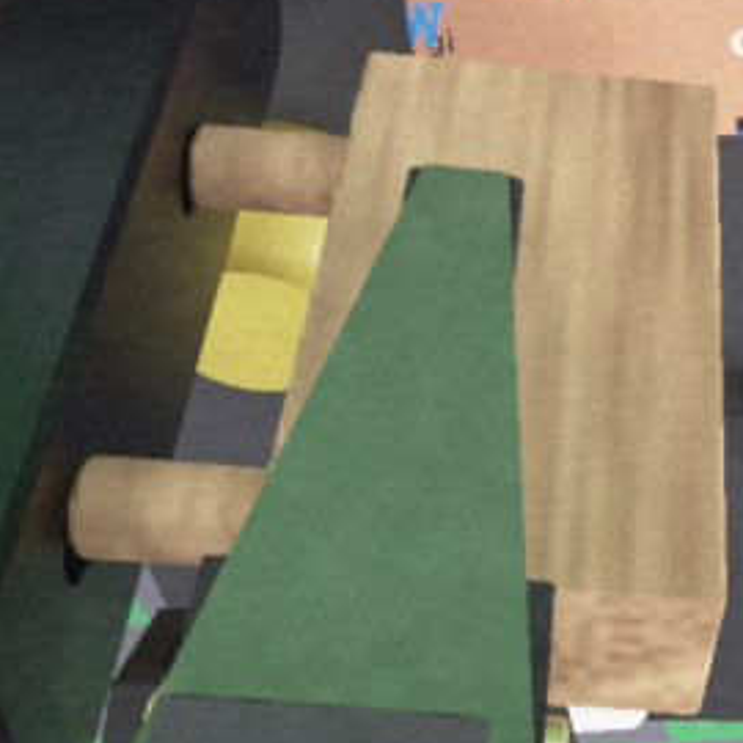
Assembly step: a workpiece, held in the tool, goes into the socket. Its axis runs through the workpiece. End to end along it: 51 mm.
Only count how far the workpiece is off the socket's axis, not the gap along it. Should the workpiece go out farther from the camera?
Yes
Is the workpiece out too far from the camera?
No
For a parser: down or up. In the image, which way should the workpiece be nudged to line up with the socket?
down
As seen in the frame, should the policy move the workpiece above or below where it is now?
Below
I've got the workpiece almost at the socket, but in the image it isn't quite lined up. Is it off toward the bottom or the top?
top
